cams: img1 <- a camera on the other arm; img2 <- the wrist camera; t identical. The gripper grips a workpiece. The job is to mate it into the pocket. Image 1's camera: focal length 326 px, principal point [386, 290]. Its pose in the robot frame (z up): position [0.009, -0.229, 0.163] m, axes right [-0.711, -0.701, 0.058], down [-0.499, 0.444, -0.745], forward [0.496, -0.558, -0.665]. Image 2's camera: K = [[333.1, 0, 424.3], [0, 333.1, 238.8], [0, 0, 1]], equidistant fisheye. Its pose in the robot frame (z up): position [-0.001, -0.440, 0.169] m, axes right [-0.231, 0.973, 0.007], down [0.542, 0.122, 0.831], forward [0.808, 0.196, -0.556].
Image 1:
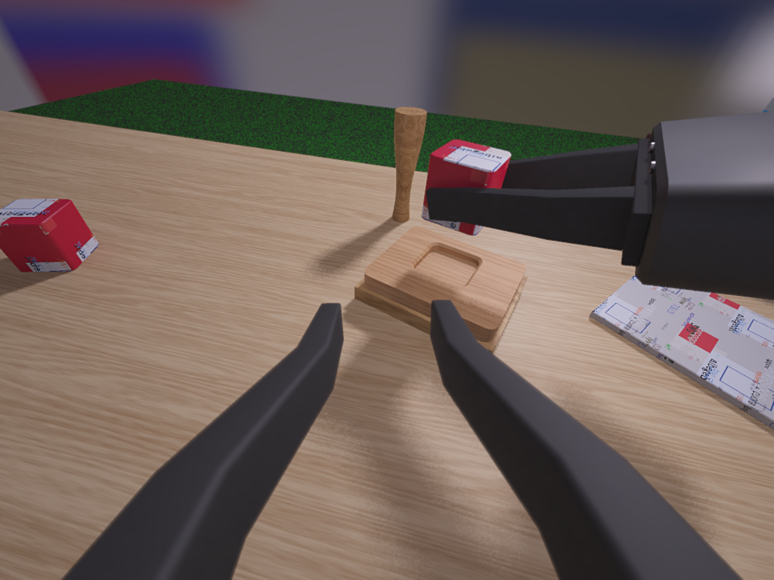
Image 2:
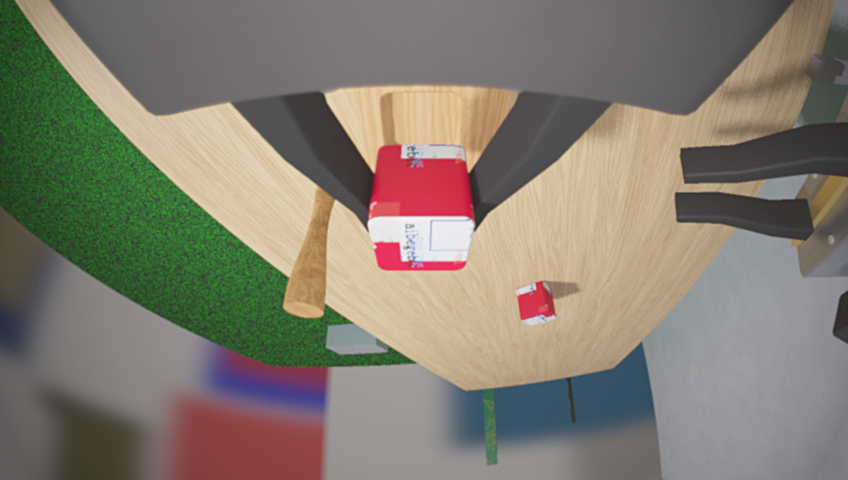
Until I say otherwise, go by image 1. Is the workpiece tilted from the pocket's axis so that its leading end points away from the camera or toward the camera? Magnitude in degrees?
0 deg

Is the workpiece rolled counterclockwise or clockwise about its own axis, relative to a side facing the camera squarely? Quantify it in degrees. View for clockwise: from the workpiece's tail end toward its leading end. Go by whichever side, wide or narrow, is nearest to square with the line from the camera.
16 deg clockwise

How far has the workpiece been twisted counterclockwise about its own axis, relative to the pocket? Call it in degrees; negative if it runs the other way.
0
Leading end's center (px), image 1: [457, 215]
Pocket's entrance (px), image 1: [447, 262]
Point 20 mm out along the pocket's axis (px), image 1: [452, 241]
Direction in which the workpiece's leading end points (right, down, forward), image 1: [-0.06, 0.74, 0.67]
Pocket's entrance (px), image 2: [421, 124]
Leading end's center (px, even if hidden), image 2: [421, 174]
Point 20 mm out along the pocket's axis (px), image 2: [421, 146]
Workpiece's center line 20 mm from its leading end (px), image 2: [421, 206]
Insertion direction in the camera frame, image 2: [-0.01, -0.83, 0.56]
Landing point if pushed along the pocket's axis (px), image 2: [421, 125]
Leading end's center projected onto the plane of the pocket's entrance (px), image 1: [447, 262]
